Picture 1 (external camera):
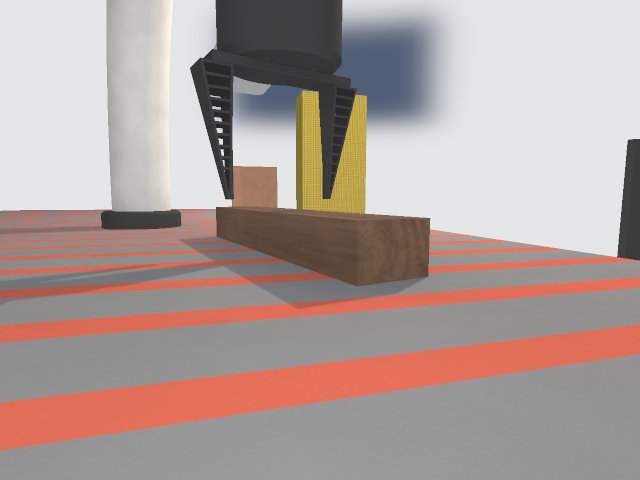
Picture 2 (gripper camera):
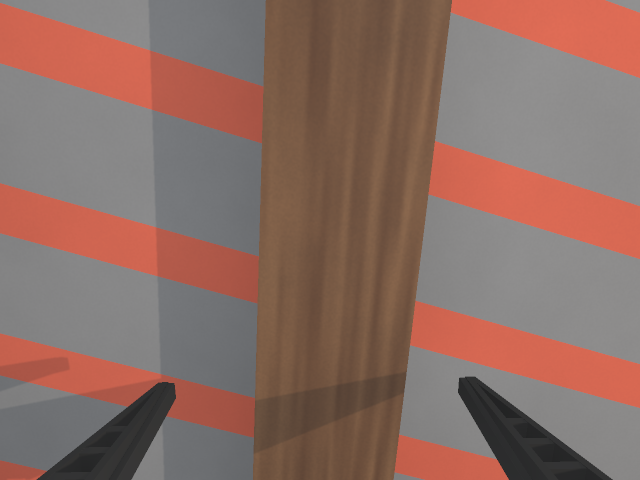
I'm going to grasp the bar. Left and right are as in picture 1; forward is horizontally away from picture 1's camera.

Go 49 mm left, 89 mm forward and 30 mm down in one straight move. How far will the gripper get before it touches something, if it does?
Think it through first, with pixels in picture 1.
Path of the gripper's tip: (281, 199) to (238, 230)
Height above the table: 36 mm to 6 mm
Nothing is in the way.
Answer: All the way
